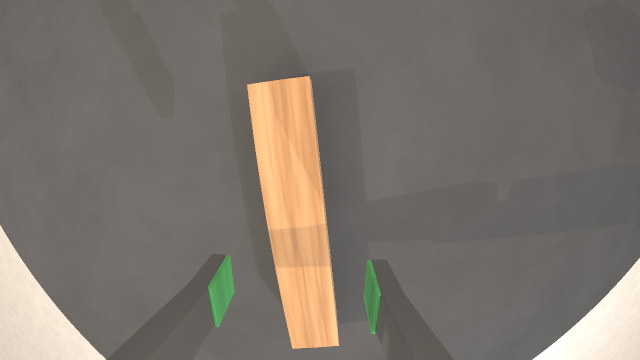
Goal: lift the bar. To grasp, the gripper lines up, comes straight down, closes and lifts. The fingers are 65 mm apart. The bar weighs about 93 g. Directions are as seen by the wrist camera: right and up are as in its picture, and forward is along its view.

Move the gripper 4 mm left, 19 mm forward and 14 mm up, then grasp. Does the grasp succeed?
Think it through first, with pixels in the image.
Open fingertips: [234, 238] and [353, 242]
Their height above the table: 33 mm
Way in: clear.
Between the pads: nothing. They close 3 mm short of it.
Answer: No.

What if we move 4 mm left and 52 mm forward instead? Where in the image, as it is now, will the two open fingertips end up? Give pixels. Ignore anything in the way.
[248, 250] and [348, 253]

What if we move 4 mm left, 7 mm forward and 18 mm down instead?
[230, 300] and [354, 306]

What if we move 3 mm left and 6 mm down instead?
[228, 284] and [359, 290]

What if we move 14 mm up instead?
[231, 247] and [366, 251]
